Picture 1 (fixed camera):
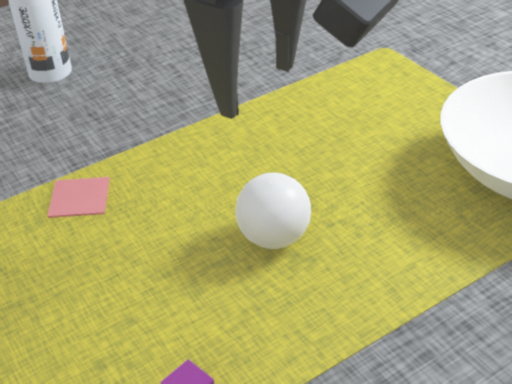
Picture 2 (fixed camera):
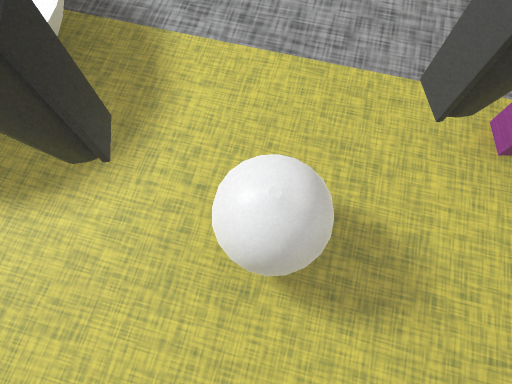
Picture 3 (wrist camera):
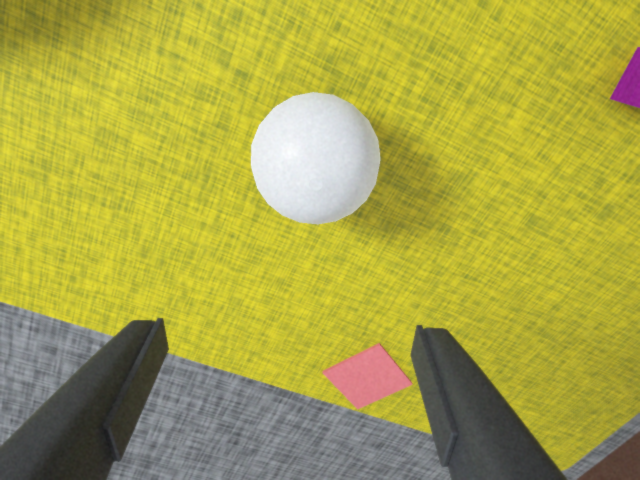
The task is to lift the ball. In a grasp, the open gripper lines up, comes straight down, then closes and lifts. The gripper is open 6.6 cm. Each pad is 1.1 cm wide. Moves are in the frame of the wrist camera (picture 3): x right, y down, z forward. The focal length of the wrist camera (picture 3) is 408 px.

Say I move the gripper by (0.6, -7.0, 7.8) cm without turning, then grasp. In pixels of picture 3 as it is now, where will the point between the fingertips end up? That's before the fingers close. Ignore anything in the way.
(316, 145)

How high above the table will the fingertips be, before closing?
3.6 cm

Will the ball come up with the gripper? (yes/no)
yes

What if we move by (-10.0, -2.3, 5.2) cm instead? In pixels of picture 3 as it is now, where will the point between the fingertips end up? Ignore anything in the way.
(48, 247)

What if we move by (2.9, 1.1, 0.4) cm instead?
(396, 372)

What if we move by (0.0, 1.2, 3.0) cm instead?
(297, 350)

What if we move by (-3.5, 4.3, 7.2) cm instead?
(224, 395)

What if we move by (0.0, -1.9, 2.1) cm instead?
(295, 262)

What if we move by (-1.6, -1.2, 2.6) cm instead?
(248, 281)

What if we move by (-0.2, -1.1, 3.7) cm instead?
(293, 282)
